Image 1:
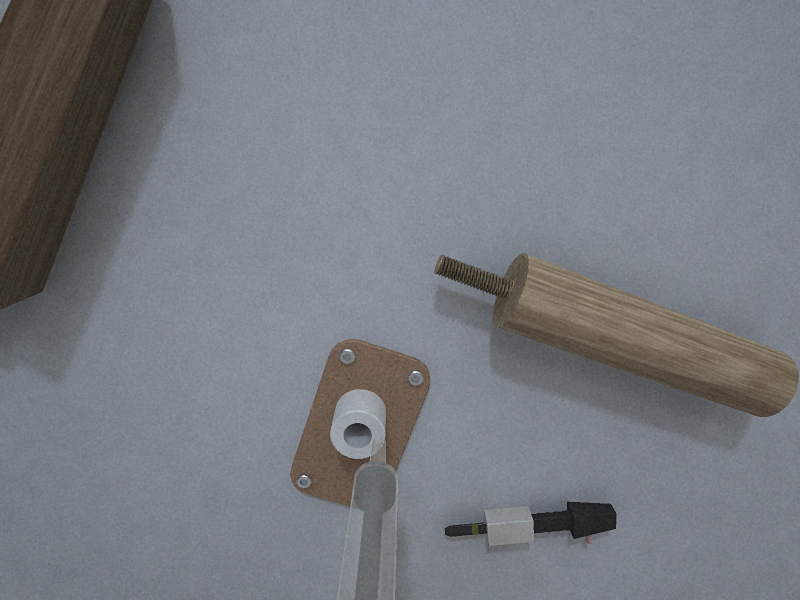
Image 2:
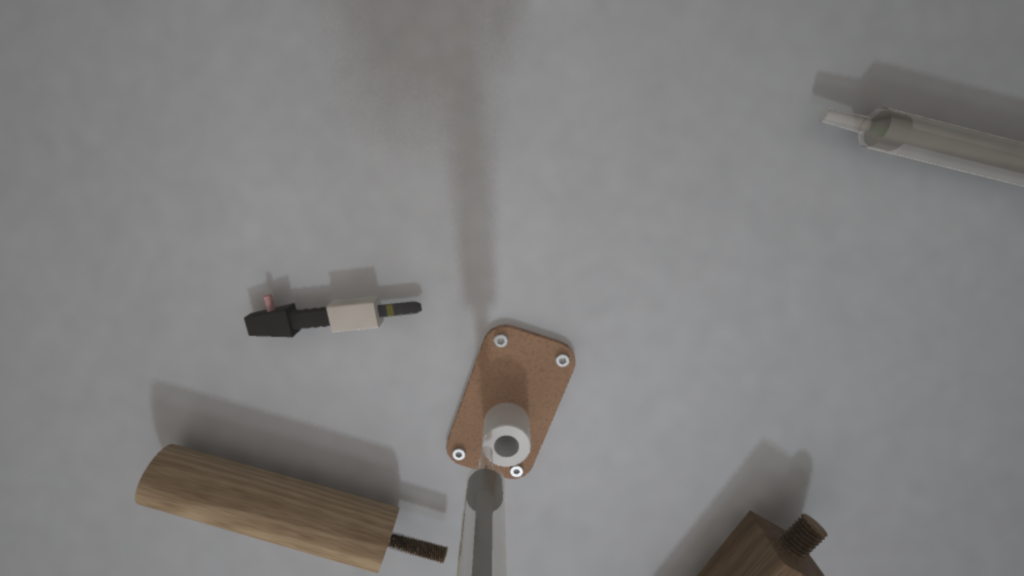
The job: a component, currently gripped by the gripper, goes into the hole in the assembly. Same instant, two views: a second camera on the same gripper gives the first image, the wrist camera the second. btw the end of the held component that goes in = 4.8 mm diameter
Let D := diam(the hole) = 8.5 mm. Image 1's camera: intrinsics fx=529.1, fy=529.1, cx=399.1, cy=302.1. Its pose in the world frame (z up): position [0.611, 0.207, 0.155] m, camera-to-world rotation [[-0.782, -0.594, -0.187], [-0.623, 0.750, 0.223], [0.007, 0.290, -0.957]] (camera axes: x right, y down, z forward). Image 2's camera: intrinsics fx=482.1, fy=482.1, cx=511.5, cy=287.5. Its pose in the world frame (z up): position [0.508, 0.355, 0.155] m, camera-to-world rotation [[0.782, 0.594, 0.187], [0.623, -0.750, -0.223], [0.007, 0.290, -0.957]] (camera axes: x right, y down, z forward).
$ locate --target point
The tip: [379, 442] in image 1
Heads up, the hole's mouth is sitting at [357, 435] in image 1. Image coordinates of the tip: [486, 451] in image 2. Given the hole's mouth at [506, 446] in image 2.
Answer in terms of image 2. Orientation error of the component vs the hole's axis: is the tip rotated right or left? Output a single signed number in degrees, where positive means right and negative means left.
-1
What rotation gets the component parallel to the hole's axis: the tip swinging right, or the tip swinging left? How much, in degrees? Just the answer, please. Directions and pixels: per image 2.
1° right
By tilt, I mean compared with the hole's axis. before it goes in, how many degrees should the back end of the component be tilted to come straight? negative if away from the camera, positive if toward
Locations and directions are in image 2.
-4°
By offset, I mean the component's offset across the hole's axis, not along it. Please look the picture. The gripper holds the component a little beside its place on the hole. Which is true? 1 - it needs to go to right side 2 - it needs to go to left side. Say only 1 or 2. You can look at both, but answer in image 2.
1
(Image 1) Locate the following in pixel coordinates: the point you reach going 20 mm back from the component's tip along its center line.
[375, 489]
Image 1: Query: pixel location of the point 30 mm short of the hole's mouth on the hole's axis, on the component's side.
[349, 501]
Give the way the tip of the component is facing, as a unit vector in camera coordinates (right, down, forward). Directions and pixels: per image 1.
[0.01, -0.35, 0.94]
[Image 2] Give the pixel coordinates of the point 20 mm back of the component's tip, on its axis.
[485, 490]
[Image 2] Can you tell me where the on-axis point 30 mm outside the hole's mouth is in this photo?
[506, 512]
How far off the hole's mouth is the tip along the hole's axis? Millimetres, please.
3 mm
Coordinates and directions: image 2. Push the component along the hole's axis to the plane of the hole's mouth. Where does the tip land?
[486, 445]
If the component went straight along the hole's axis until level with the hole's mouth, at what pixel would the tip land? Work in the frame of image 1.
[379, 436]
